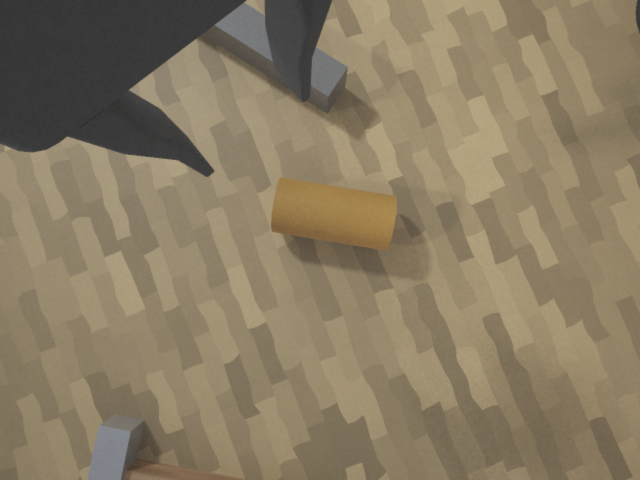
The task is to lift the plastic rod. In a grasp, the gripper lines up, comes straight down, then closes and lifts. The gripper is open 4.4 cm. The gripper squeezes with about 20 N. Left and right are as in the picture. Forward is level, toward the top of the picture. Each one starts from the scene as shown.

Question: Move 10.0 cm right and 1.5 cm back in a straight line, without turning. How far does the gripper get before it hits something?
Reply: All the way

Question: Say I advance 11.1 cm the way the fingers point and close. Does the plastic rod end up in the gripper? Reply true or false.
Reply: false

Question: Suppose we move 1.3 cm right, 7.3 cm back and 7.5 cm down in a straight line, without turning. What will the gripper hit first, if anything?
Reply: Nothing
